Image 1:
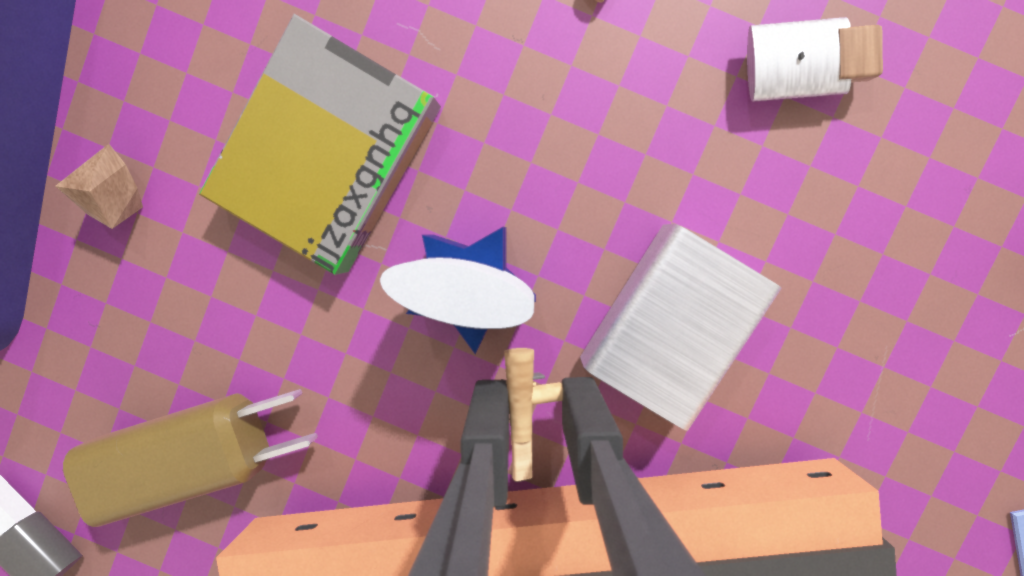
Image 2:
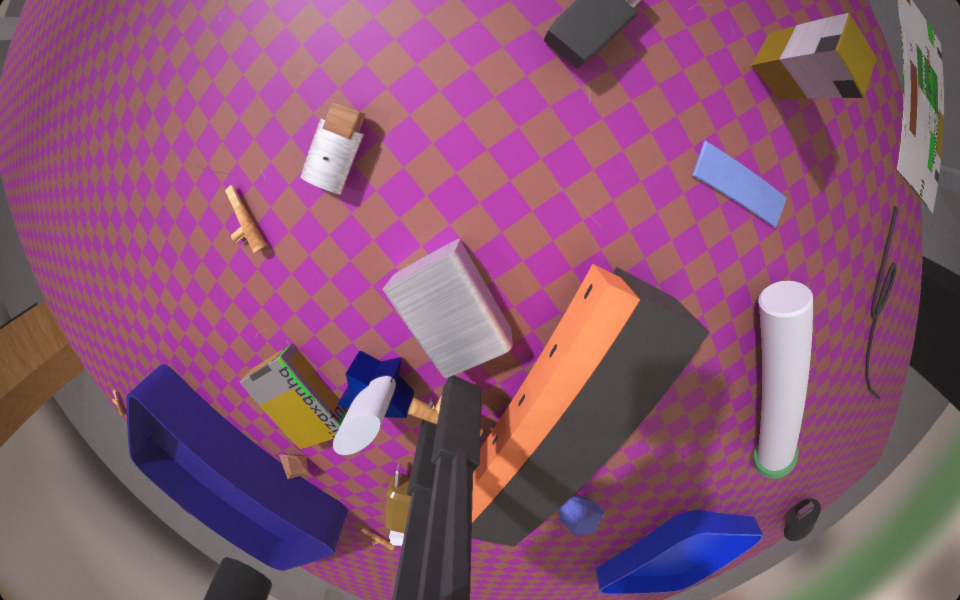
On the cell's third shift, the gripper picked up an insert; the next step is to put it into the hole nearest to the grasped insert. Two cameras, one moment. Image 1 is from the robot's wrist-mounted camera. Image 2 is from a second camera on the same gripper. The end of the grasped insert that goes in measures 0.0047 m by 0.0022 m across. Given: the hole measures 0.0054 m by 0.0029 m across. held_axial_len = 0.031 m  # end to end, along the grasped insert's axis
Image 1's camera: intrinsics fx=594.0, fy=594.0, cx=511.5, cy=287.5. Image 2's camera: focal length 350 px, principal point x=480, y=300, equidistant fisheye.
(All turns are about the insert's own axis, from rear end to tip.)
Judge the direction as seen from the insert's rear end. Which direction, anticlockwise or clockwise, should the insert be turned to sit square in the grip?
Clockwise
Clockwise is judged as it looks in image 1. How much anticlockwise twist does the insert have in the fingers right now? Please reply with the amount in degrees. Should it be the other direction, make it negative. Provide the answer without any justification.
21.0
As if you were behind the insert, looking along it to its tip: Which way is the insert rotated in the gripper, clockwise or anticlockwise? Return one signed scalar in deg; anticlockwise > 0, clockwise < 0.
21.0
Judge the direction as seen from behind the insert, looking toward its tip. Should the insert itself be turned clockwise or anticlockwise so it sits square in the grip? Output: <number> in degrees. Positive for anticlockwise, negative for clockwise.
-21.0
